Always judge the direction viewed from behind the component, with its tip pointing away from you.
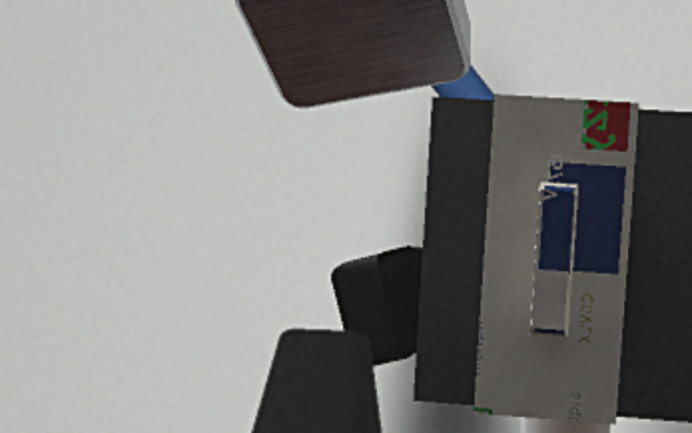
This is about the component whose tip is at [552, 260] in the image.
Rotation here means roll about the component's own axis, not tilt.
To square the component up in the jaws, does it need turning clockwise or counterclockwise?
clockwise

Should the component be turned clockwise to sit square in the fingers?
yes
